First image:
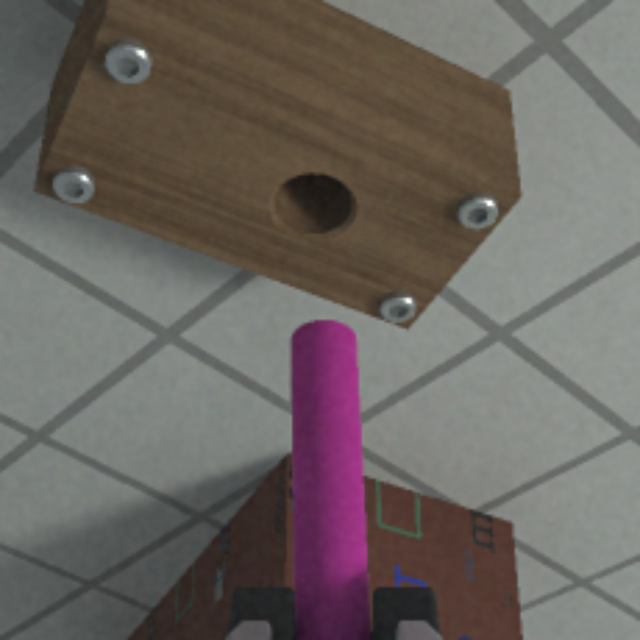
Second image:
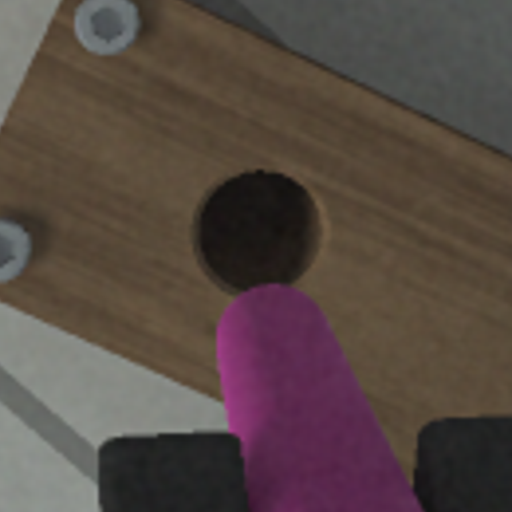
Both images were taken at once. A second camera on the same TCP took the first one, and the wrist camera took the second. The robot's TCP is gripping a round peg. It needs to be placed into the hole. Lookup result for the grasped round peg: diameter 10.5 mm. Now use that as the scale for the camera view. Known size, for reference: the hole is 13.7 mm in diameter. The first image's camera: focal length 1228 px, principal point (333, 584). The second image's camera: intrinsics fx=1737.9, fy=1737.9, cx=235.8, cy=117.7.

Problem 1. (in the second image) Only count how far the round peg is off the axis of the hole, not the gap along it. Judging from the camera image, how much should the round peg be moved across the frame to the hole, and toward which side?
1.8 mm toward the right

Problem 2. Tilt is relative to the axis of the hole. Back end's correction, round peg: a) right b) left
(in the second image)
a

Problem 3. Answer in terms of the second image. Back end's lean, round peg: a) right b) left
b

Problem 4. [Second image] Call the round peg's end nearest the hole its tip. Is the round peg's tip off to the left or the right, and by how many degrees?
The right, 2°

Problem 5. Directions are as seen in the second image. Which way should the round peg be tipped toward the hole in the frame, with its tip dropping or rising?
rising

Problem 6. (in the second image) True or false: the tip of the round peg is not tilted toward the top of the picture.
True

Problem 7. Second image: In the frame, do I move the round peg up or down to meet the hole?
up

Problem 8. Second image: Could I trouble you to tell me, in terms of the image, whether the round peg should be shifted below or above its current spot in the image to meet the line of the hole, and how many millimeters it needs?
Above, 3.9 mm

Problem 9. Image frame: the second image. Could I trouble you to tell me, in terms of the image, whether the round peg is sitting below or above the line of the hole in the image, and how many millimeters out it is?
Below, 3.9 mm
